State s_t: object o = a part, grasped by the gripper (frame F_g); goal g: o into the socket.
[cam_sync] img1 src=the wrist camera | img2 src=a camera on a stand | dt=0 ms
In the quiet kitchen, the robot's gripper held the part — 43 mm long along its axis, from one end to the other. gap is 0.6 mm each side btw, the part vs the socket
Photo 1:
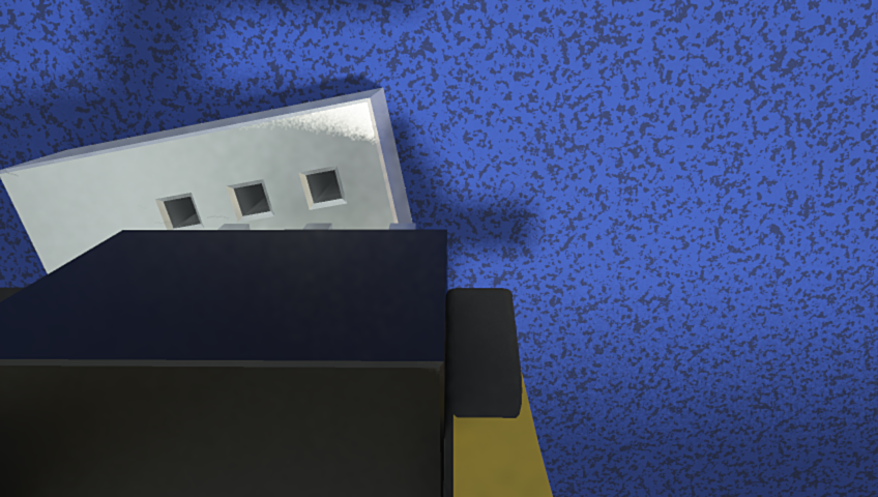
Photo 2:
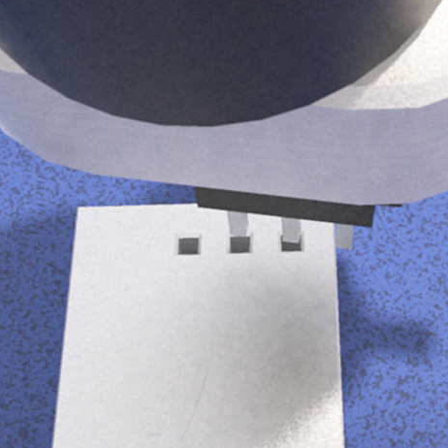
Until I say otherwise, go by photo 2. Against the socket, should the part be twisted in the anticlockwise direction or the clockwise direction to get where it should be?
anticlockwise
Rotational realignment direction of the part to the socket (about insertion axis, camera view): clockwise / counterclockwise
counterclockwise
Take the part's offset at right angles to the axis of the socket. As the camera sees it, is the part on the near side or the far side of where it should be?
the near side
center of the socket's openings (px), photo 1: (250, 201)
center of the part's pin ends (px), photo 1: (320, 235)
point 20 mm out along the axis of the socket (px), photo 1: (195, 246)
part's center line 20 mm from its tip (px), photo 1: (279, 296)
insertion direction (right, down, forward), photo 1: [0.03, -0.37, 0.93]
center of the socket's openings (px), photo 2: (239, 242)
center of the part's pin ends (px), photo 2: (292, 235)
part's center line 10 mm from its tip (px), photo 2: (290, 209)
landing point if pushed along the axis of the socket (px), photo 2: (293, 258)
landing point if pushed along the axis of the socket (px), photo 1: (333, 215)
